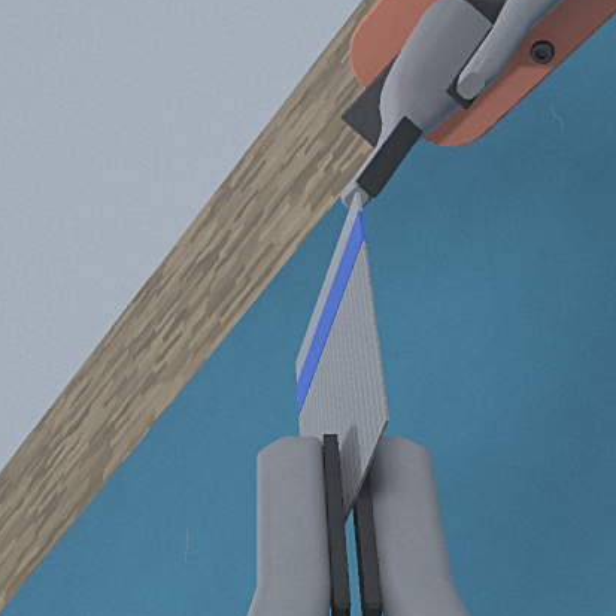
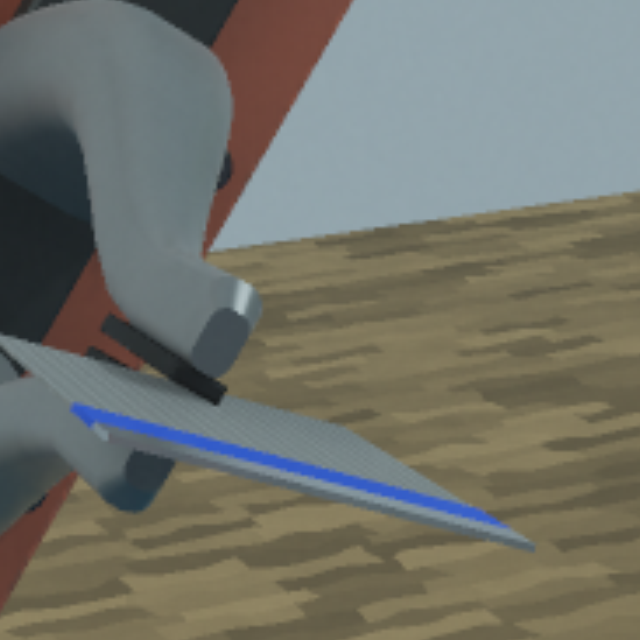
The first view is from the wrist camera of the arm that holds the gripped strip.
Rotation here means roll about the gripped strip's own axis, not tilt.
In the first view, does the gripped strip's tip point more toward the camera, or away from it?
away

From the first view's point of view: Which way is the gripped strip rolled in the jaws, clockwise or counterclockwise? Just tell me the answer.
clockwise

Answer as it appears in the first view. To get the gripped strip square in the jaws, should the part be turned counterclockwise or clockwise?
counterclockwise

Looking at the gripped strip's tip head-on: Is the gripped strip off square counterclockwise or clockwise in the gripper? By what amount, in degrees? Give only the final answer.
counterclockwise, 14.4 degrees
